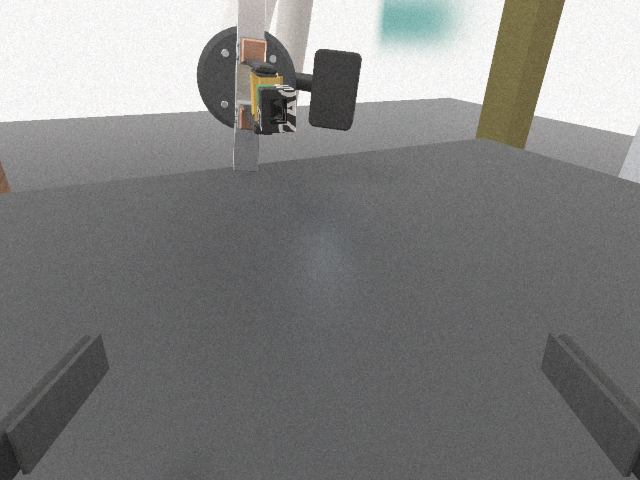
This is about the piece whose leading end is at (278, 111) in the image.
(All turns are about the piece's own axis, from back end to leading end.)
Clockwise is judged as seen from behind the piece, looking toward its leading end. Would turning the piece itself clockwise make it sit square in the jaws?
No
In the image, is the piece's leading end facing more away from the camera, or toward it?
Toward
